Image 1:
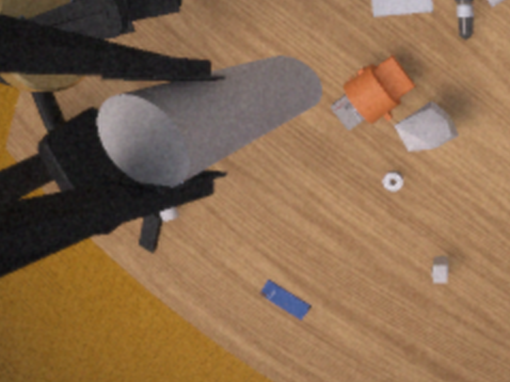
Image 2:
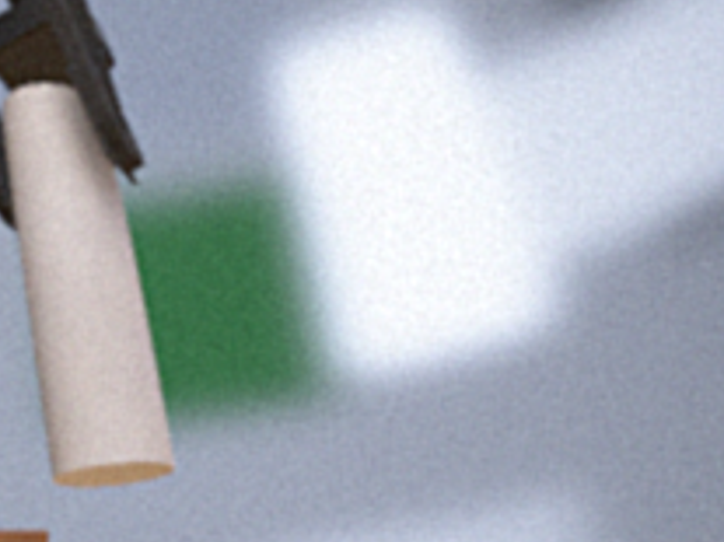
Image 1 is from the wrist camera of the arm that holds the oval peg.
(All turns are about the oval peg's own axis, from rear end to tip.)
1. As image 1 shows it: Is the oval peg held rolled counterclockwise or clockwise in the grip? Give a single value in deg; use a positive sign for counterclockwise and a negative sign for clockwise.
-21

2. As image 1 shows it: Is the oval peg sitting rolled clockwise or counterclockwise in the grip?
Clockwise

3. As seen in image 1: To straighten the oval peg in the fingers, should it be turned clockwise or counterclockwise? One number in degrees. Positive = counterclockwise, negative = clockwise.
21

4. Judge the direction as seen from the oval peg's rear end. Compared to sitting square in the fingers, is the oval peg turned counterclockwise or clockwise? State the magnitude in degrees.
Clockwise, 21 deg
